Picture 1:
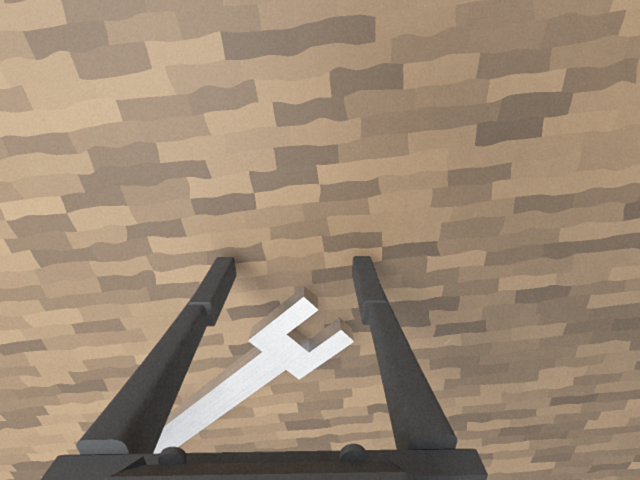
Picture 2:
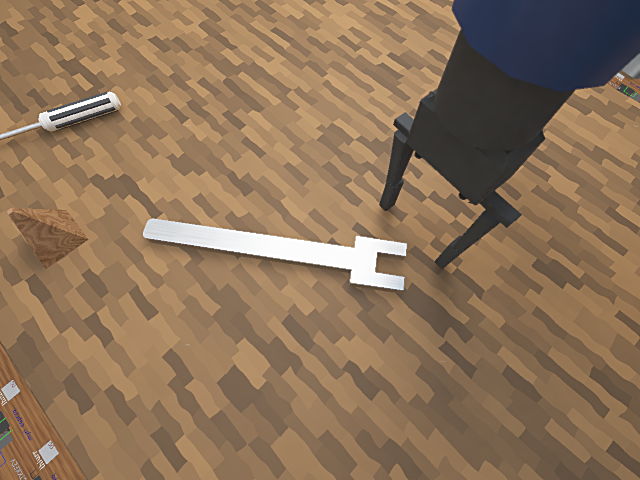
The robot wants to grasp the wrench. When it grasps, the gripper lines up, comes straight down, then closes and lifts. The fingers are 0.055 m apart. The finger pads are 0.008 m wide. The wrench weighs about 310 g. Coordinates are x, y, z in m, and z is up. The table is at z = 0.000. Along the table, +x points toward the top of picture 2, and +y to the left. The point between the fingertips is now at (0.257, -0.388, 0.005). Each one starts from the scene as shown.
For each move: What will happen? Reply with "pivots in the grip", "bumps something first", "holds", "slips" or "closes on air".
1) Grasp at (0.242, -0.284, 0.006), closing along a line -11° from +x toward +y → holds
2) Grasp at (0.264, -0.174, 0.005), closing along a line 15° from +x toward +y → slips
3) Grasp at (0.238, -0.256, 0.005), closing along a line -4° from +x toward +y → holds
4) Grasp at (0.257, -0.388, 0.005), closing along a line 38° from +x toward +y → closes on air
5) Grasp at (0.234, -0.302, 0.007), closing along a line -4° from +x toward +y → holds
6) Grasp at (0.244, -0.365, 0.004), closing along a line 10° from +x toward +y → bumps something first
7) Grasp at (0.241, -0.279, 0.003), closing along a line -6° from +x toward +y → holds
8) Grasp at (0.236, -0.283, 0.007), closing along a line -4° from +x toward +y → holds
